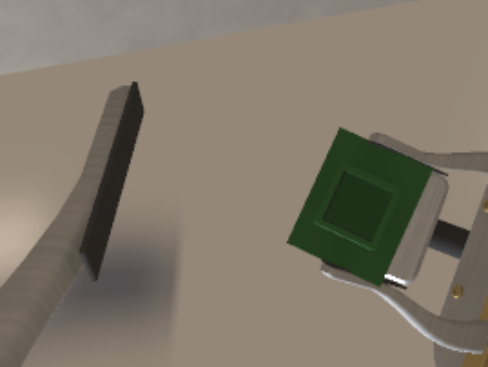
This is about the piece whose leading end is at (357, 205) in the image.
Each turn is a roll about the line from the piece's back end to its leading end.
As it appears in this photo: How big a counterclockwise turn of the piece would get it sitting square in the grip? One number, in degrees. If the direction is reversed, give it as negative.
4
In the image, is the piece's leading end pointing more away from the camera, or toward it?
Toward
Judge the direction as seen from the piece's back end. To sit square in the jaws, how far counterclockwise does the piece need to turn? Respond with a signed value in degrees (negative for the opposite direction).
-4
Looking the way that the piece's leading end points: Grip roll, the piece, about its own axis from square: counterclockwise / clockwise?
Counterclockwise
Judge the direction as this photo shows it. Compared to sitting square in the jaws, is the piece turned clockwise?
Yes
